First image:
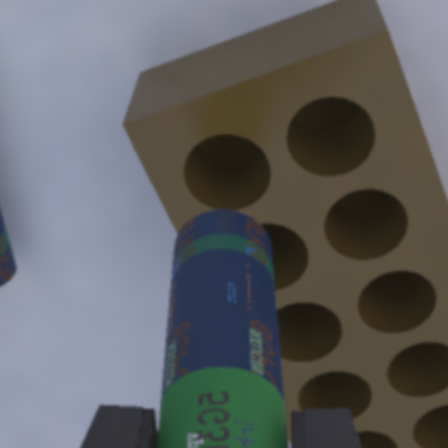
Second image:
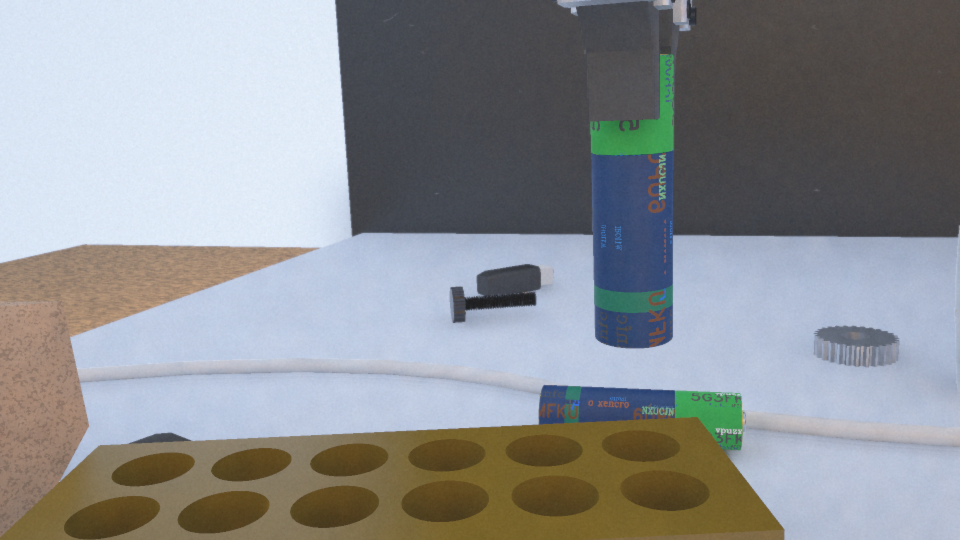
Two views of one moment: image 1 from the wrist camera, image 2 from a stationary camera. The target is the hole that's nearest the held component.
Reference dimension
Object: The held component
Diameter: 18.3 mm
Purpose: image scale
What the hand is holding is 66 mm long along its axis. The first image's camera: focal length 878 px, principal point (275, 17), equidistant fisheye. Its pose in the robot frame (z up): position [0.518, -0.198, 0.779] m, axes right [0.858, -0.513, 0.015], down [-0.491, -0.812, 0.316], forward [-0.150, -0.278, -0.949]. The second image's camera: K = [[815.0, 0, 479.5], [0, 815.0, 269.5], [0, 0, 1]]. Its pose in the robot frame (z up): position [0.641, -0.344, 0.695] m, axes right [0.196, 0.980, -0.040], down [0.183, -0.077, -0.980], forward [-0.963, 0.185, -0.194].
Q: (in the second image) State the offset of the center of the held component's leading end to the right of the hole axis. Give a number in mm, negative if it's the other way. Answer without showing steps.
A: -1.6

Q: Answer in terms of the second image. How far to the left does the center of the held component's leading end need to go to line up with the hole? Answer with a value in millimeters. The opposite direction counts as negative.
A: -1.6

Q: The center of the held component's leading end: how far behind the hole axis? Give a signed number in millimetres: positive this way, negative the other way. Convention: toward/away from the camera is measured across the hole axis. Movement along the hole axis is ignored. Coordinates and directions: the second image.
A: 0.2

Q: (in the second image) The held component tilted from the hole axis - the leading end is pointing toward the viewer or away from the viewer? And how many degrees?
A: away, 2°
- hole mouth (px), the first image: (227, 173)
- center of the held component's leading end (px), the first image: (222, 249)
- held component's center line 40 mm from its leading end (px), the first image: (222, 393)
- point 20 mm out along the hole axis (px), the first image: (223, 222)
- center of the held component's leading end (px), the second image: (633, 337)
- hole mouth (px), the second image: (640, 445)
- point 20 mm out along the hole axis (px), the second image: (640, 367)
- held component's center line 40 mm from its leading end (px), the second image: (632, 169)
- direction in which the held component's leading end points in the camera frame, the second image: [0.05, 0.97, 0.23]
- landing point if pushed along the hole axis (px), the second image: (634, 444)
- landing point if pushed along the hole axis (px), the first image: (227, 179)
